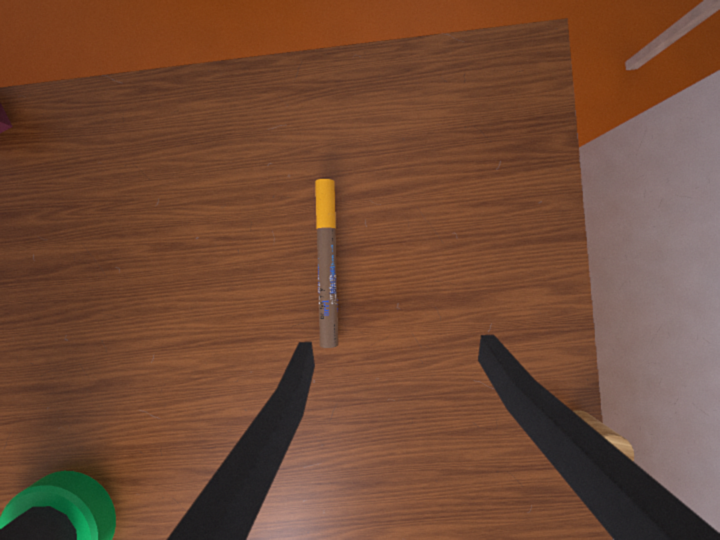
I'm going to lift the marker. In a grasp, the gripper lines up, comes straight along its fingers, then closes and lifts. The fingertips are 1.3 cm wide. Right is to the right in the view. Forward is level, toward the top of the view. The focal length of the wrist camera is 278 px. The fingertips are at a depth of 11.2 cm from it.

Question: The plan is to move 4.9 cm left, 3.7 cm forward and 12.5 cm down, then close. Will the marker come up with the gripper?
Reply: Yes.

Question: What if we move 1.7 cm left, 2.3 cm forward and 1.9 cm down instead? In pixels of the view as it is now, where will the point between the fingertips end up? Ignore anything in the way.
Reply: [355, 291]

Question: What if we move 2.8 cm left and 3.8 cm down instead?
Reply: [337, 329]
